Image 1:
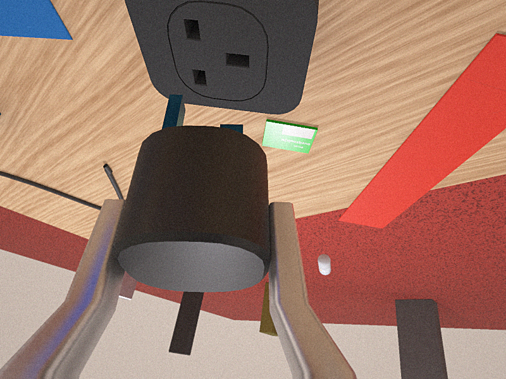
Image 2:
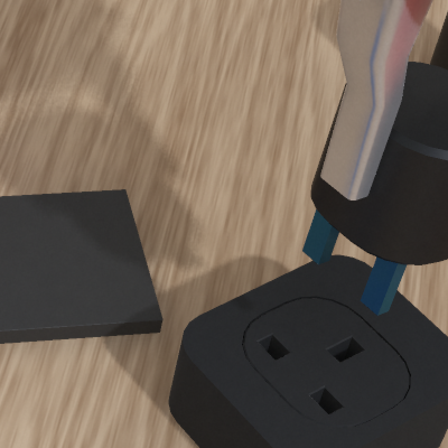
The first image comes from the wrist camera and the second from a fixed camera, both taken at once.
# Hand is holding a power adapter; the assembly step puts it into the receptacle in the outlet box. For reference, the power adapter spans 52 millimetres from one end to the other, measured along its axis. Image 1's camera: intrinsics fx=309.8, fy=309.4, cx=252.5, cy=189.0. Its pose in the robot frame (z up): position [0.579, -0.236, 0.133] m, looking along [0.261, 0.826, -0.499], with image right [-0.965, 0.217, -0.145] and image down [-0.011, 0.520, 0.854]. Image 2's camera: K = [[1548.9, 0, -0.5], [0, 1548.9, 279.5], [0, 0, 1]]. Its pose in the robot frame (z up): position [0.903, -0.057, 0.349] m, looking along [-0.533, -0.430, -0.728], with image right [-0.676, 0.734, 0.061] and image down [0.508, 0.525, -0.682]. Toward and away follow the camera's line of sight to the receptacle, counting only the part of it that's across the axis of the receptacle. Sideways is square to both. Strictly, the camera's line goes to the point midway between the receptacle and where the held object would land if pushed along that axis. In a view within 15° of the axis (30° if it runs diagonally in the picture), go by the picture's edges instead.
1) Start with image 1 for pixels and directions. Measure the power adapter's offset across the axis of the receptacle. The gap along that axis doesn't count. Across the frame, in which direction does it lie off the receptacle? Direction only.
right
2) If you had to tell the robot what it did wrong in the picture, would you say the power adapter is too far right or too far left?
I'd say it's too far right.
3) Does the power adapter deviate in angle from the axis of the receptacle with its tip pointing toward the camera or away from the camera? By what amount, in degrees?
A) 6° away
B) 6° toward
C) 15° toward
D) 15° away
A
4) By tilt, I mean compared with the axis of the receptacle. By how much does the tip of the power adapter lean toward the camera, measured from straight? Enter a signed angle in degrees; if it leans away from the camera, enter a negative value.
-6°
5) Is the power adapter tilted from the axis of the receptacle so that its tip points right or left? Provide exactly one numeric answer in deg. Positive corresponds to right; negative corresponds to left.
-7
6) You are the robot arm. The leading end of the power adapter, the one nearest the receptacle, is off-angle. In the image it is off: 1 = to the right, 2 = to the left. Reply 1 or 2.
2
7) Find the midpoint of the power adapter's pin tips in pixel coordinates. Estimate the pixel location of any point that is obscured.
[210, 126]
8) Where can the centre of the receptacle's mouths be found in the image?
[219, 58]
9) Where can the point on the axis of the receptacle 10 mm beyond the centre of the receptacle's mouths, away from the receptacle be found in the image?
[214, 75]
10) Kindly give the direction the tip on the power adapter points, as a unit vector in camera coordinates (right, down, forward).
[0.00, -0.83, 0.56]
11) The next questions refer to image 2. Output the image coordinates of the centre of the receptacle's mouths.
[326, 359]
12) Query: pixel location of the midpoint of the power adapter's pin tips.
[369, 272]
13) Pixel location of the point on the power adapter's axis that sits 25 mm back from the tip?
[399, 195]
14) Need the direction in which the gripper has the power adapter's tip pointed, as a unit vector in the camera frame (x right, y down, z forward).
[-0.14, 0.77, 0.63]
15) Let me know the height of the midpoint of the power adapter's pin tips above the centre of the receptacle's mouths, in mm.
34.6
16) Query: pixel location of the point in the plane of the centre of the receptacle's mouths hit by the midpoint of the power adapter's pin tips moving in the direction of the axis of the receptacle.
[340, 358]
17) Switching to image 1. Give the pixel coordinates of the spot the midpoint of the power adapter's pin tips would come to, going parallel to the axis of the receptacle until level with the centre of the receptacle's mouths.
[228, 63]
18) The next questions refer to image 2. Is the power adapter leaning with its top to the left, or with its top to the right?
Top to the right
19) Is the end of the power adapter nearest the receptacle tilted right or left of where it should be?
left
